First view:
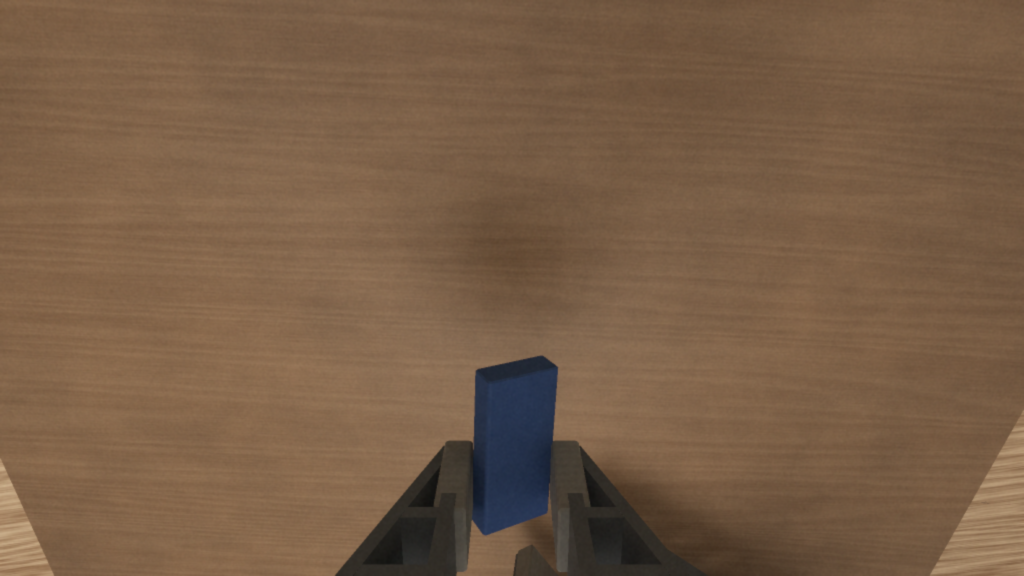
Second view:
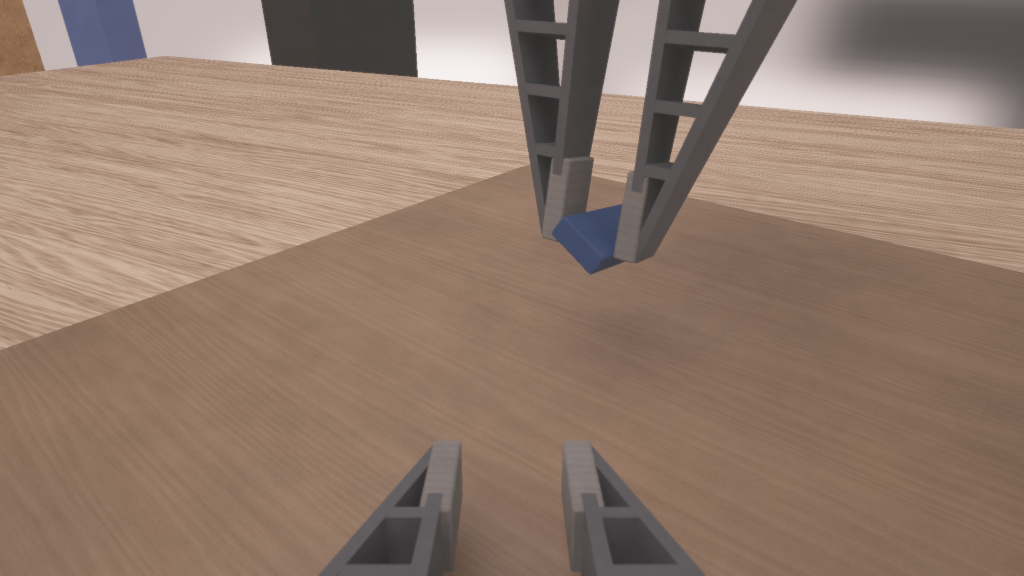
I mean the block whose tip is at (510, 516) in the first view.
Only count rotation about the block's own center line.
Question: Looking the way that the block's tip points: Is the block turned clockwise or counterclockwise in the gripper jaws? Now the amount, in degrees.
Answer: counterclockwise, 30°
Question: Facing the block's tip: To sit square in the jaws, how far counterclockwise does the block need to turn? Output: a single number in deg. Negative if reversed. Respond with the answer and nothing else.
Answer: 30
